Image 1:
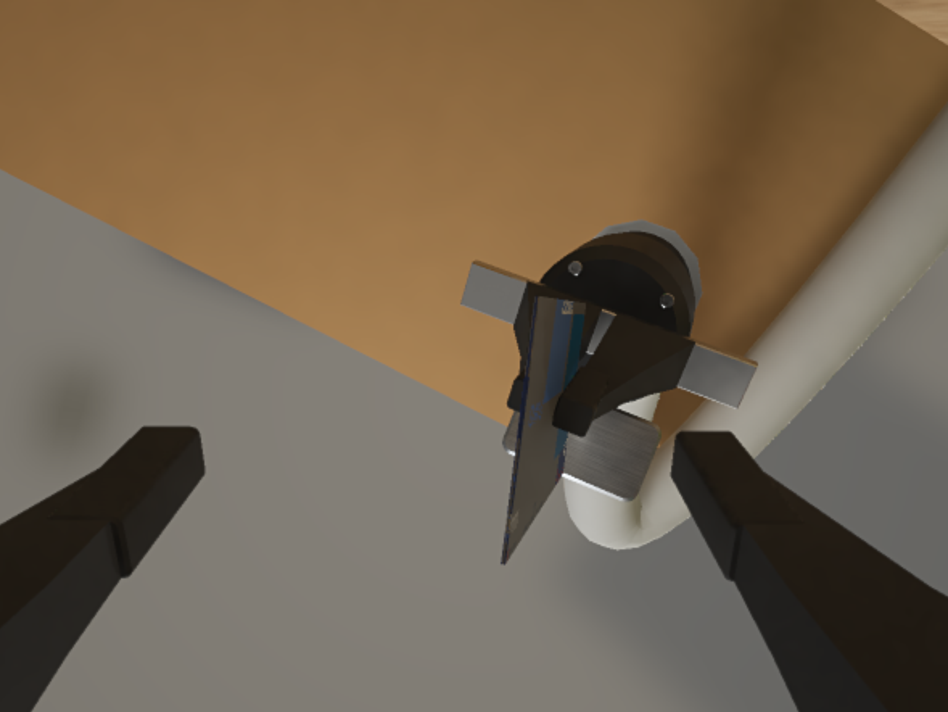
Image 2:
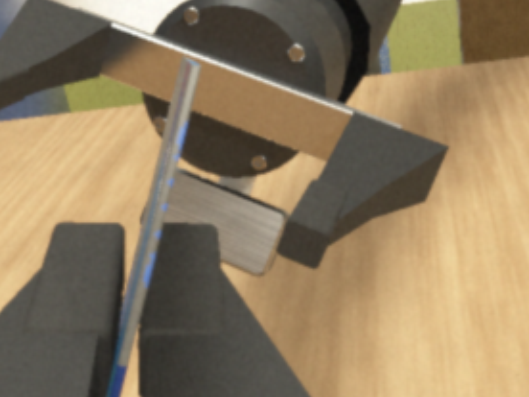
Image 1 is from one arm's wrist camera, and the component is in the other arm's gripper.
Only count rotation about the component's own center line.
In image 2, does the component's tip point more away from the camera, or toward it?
Away

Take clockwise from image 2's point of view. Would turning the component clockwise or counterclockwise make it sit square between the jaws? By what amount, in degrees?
Counterclockwise, 13.1°
